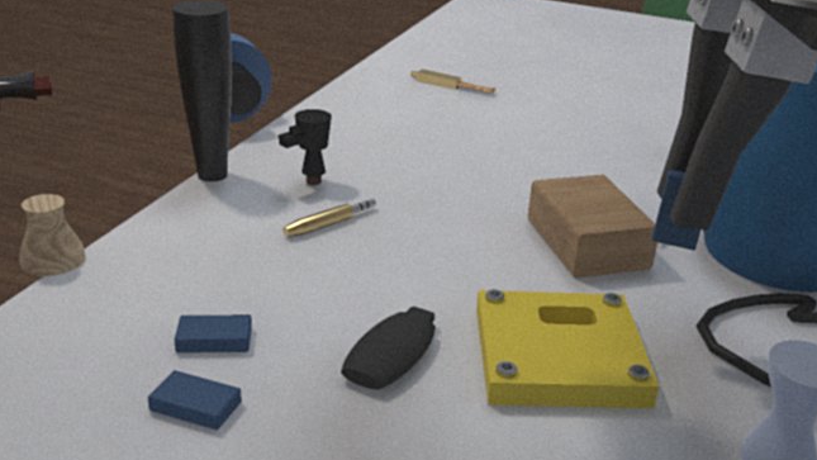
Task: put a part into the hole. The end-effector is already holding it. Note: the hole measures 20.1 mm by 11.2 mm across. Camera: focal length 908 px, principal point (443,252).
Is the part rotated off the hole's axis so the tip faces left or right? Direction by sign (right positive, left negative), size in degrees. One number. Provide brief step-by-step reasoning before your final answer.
Tip at (673,243)
10 mm back along its center line: (680,215)
If it were straight, that would be at (679,217)
The difference has a component of 1.7 px right
At about 3.13 px/mm, that's 1.7 / 3.13 = 0.5 mm
Its back end leans asin(0.5 / 10) = 3° that way, so its tip points left
Final answer: -3

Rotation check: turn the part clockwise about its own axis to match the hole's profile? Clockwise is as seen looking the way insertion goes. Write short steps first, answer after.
Across its tip, its midline runs from (653,239) to (693,248)
Matched to the hole, that would run from (653,241) to (692,246)
So it's rolled about 17° clockwise
Final answer: no

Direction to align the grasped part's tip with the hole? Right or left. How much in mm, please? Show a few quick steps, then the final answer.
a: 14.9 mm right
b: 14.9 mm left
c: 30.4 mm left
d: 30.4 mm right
Tip at (673,243), hole at (567,315)
Gap along the axis ≈ 29.9 mm
Pushed straight in, it lands at (657,318)
Its miss has a component of 88.9 px right
Scale that way ≈ 2.92 px/mm
Offset = 88.9 / 2.92 = 30.4 mm
Final answer: c

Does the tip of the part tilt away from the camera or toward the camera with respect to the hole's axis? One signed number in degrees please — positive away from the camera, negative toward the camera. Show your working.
If it were straight, the part would be seen about 62° from end-on
It's seen about 72° from end-on
Its back end leans 72 - 62 = 10° away from the camera, so its tip points toward the camera
Final answer: -10

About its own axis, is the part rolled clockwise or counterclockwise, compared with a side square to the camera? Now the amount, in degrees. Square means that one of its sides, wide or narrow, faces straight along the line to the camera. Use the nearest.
5° counterclockwise

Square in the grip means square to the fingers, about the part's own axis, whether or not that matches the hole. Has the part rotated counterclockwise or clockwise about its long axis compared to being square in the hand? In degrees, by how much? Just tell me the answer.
17° clockwise

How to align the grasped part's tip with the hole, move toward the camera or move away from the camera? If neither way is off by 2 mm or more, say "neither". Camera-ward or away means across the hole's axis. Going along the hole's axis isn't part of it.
toward

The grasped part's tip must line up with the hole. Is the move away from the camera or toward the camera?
toward
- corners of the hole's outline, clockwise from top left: (536,305), (592,307), (598,325), (540,323)
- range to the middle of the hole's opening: 31.9 cm
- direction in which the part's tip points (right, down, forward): [-0.16, 0.92, 0.36]
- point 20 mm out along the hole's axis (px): (575,266)
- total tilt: 10°
